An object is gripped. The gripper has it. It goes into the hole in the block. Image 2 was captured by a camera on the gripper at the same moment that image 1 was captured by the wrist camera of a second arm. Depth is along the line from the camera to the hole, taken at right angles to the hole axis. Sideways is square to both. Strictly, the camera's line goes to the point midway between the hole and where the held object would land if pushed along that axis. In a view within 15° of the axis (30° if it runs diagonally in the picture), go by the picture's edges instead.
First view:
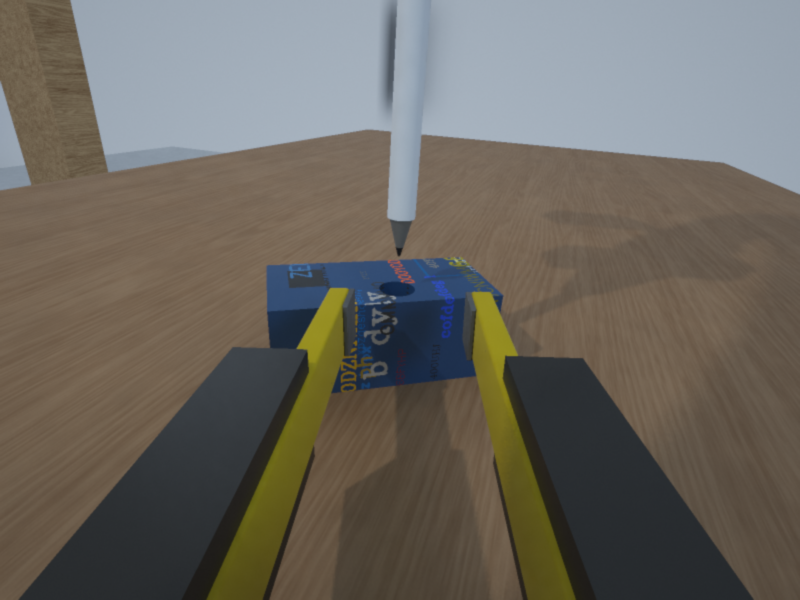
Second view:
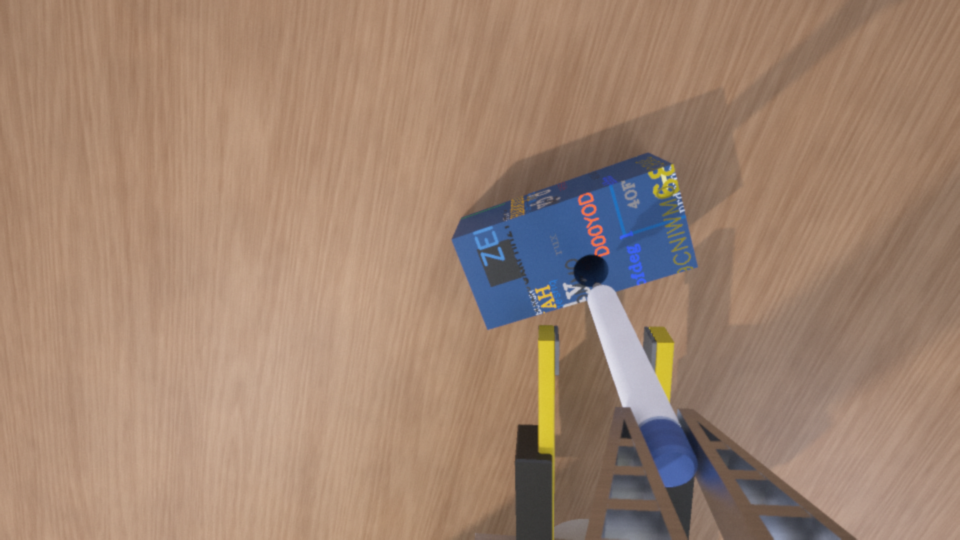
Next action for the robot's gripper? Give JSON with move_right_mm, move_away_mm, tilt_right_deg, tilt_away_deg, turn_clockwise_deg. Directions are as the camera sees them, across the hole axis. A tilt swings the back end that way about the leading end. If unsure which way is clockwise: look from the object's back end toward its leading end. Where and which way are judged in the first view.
{"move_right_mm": 0.1, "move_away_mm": 0.0, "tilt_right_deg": 0, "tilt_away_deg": 0, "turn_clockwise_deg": 0}

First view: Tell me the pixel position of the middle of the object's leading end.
(398, 256)

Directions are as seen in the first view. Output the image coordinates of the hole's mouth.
(397, 288)

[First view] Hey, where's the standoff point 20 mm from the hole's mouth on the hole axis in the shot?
(399, 243)

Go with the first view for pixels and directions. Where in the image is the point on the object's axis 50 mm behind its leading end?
(406, 125)

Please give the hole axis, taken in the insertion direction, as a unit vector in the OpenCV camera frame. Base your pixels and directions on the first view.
[-0.06, 0.90, 0.43]

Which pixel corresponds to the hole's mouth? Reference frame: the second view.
(590, 270)

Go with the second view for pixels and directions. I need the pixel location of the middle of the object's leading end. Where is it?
(595, 283)

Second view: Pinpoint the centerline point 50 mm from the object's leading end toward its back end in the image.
(619, 340)

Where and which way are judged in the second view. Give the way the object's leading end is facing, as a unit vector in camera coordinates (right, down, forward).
[0.08, -0.34, 0.94]

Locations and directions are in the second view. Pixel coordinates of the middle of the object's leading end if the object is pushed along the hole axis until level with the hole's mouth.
(590, 270)

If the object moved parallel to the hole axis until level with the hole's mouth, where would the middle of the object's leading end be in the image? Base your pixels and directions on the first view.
(396, 288)
